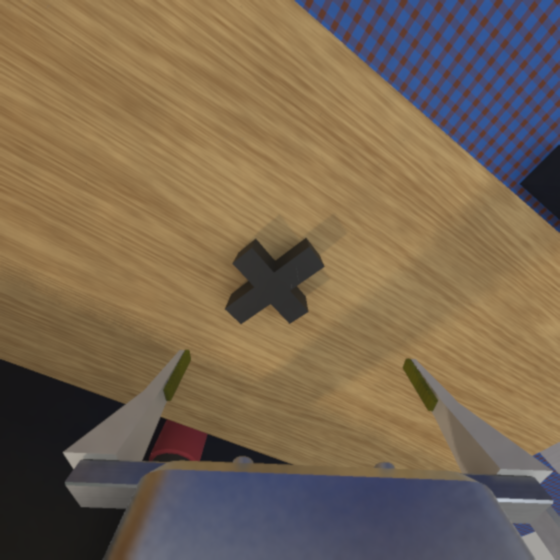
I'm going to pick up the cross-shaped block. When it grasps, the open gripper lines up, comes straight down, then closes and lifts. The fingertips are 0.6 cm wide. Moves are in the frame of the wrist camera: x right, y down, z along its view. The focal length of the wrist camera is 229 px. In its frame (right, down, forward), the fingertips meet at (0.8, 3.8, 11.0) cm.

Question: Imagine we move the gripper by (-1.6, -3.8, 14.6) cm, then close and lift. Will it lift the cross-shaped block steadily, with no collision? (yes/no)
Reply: yes

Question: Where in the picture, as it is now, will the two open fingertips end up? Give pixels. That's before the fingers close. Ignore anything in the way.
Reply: (227, 277) and (318, 281)

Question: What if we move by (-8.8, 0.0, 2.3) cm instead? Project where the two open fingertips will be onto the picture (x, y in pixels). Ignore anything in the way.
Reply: (54, 341) and (231, 348)

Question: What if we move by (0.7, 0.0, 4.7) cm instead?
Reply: (228, 332) and (377, 337)
